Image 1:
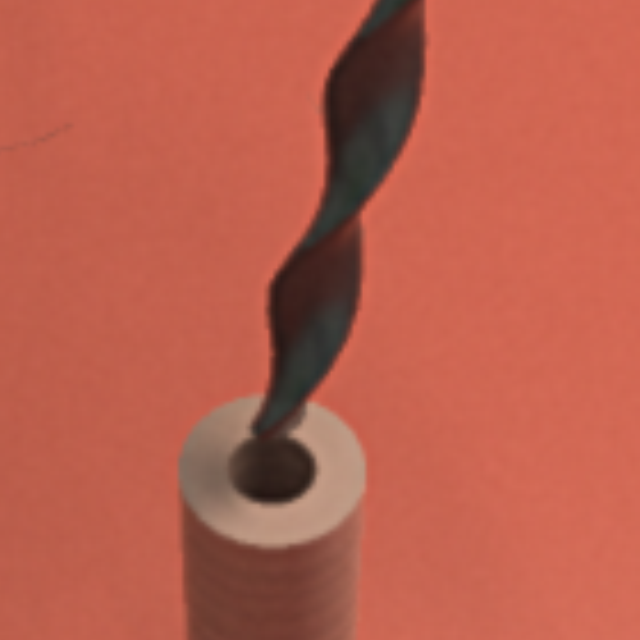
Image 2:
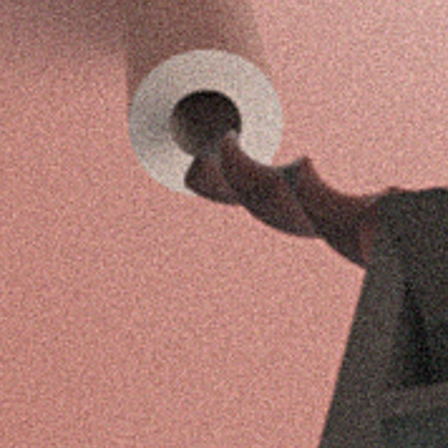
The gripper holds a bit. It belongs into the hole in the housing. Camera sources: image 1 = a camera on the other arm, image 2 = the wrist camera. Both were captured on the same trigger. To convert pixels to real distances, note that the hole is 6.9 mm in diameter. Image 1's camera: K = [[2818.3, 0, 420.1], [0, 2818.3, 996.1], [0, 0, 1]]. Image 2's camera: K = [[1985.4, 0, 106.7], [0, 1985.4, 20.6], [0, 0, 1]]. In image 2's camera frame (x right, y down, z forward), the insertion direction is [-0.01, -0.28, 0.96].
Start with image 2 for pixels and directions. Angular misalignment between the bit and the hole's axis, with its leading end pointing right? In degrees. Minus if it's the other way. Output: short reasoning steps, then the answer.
Leading end at [211, 161]
30 mm back along its center line: [349, 214]
If it were straight, that would be at [233, 299]
The difference has a component of 128.2 px right
At about 13.28 px/mm, that's 128.2 / 13.28 = 9.7 mm
Its back end leans asin(9.7 / 30) = 19° that way, so its leading end points left
Final answer: -19
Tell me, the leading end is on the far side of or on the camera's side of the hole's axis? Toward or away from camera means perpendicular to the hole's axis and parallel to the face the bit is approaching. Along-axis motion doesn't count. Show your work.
Image 2: leading end at [211, 161], hole at [205, 124]
Image 1: leading end at [278, 419], hole at [272, 469]
Let g be the gap along the axis, d the offset away from image 2's camera, and s the offset to the right in image 2
s ≈ 0.0 mm
In image 2 it looks 3.4 mm out along the axis: 0.33 g + 0.94 d = 3.4
In image 1 it looks 3.6 mm out along the axis: 0.6 g - 0.72 d + 0.34 s = 3.6
Solving: g = 7.3 mm, d = 1.1 mm
Final answer: Far side
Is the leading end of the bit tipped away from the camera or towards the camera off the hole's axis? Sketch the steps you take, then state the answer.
Leading end at [211, 161]
30 mm back along its center line: [349, 214]
If it were straight, that would be at [233, 299]
The difference has a component of 55.3 px towards the camera
At about 12.26 px/mm, that's 55.3 / 12.26 = 4.5 mm
Its back end leans asin(4.5 / 30) = 9° that way, so its leading end points away from the camera
Final answer: Away
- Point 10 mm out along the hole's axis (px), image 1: [272, 385]
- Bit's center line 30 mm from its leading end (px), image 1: [381, 60]
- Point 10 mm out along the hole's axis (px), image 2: [211, 161]
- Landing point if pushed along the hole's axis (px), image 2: [206, 135]
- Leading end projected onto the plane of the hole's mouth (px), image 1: [277, 479]
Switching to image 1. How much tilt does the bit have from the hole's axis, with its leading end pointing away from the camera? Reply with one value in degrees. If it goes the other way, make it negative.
-16
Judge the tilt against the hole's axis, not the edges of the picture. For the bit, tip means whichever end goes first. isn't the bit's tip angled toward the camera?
yes
